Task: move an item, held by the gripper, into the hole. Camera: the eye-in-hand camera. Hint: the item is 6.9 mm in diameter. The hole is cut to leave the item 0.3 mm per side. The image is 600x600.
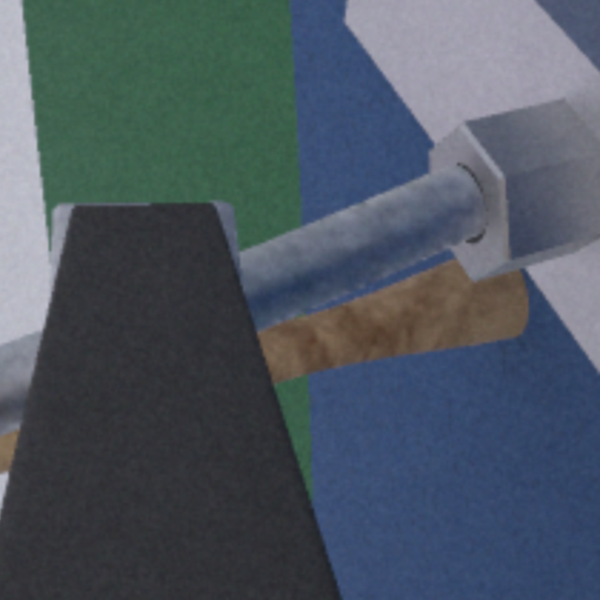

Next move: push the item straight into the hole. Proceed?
No. Tilt the item's back end 9° toward the top of the picture, pivoting on its leading end. Move the item 0.0012 m to the far side. Then push it straight in.
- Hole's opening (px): (465, 203)
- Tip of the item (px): (464, 199)
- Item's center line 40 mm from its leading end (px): (55, 369)
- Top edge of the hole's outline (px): (455, 163)
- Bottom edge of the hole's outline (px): (474, 244)
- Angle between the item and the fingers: 66°
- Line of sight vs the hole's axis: 62°
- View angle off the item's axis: 61°
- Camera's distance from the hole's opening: 13.0 cm
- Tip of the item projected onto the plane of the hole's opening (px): (470, 198)
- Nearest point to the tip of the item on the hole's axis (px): (459, 205)
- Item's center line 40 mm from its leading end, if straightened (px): (33, 298)
